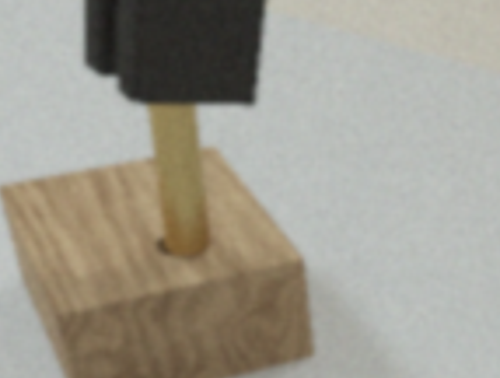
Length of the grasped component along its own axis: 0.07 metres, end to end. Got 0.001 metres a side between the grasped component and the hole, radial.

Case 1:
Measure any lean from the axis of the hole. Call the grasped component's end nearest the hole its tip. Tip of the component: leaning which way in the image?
Left
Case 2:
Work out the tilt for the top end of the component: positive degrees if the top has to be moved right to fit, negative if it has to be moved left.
-2°
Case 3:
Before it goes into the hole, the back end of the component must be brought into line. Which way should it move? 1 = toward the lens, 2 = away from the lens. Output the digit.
2
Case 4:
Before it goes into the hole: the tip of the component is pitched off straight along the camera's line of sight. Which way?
Away from the lens
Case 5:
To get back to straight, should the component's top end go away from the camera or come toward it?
Away
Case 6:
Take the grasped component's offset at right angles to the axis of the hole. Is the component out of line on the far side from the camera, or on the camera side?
On the camera side, 2.8 mm.
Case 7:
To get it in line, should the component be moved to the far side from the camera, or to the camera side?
To the far side from the camera, 2.8 mm.
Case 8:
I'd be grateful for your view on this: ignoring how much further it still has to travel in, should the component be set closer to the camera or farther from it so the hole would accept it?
farther
